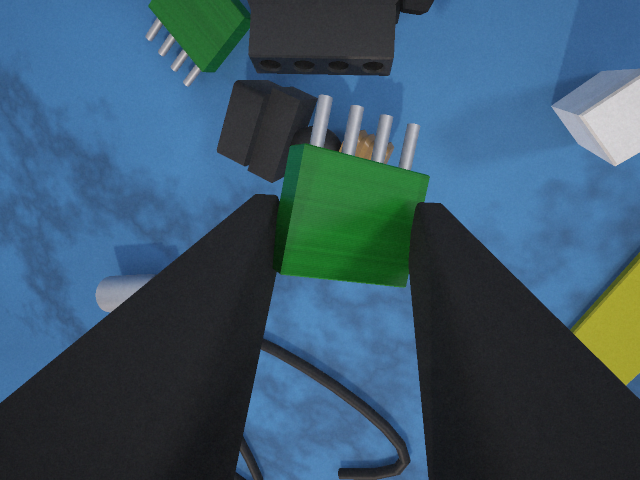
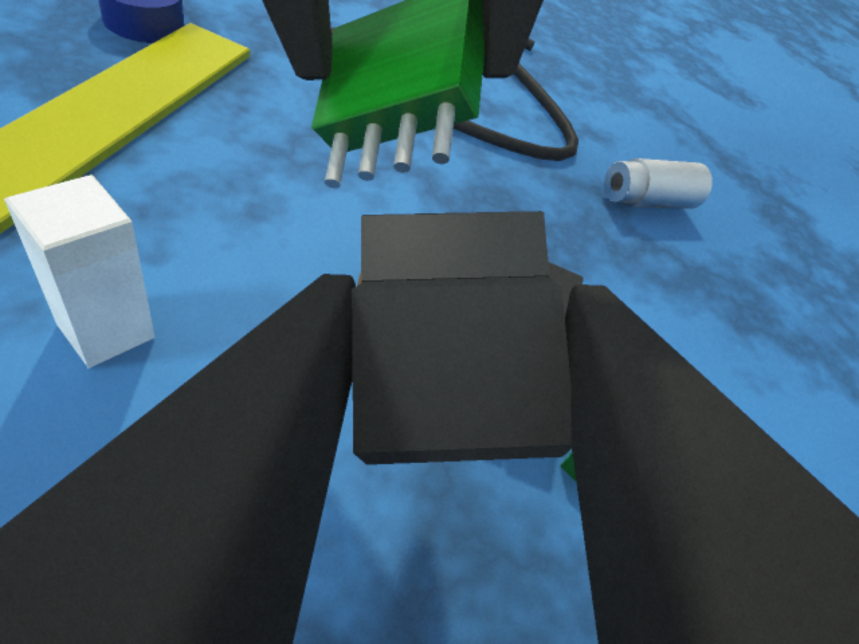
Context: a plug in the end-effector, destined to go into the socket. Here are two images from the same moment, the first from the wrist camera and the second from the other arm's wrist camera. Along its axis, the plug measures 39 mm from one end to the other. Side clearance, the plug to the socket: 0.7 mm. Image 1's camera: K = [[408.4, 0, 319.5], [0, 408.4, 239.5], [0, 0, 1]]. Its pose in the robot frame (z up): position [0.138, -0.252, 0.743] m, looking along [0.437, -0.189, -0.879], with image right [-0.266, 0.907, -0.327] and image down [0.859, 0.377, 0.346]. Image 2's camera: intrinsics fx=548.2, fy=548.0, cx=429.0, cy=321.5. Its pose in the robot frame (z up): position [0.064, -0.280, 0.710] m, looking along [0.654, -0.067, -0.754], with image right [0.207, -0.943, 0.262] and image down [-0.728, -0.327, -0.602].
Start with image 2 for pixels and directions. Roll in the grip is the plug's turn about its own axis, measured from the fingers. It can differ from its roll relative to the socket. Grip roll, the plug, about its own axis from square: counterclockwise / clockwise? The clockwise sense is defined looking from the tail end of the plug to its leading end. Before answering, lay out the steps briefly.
Across its leading end, its midline runs from (326, 184) to (447, 157)
Square in the fingers, that would run from (313, 164) to (454, 179)
So it's rolled about 28° clockwise
=> clockwise
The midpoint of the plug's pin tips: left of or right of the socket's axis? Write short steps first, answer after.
Leading end at (383, 171), socket at (451, 221)
Gap along the axis ≈ 10.4 mm
Pushed straight in, it lands at (384, 223)
Its miss has a component of 66.3 px left
Scale that way ≈ 5.41 px/mm
Offset = 66.3 / 5.41 = 12.3 mm
=> left
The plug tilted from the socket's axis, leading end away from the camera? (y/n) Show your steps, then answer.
Leading end at (383, 171)
30 mm back along its center line: (403, 52)
If it were straight, that would be at (380, 34)
The difference has a component of 15.1 px away from the camera
At about 3.5 px/mm, that's 15.1 / 3.5 = 4.3 mm
Its tail end leans asin(4.3 / 30) = 8° that way, so its leading end points toward the camera
=> no
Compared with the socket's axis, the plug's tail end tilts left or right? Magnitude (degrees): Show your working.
Leading end at (383, 171)
30 mm back along its center line: (403, 52)
If it were straight, that would be at (380, 34)
The difference has a component of 21.5 px right
At about 4.9 px/mm, that's 21.5 / 4.9 = 4.4 mm
Its tail end leans asin(4.4 / 30) = 8° that way, so its leading end points left
=> right, 8°
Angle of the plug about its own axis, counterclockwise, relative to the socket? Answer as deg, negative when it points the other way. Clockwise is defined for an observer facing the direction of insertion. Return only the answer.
-29
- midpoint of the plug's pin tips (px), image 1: (372, 111)
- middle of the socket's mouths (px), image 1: (321, 66)
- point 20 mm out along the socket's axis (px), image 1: (316, 151)
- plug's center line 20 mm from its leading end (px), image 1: (354, 197)
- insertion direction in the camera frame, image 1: [0.05, -1.00, 0.06]
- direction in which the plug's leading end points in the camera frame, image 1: [0.19, -0.98, -0.09]
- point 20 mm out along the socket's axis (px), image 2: (446, 124)
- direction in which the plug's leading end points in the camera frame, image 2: [-0.11, 0.93, -0.36]
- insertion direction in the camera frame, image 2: [0.04, 0.98, -0.22]
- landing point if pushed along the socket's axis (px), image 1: (374, 68)
